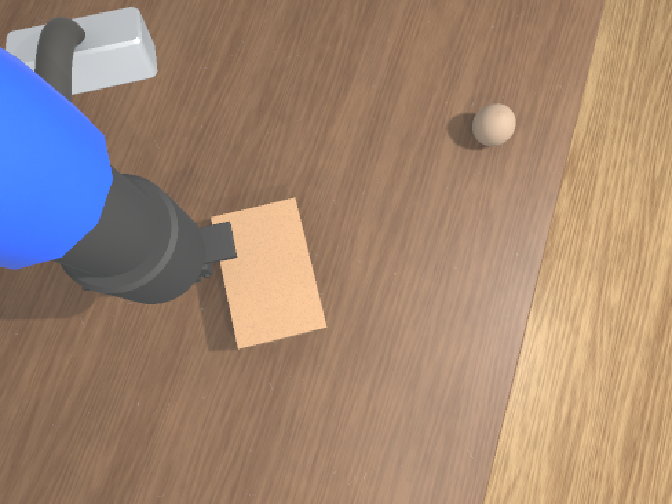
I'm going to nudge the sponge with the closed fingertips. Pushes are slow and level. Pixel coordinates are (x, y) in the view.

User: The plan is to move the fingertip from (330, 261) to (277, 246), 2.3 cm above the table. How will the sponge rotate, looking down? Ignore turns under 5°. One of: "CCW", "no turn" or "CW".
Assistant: CCW
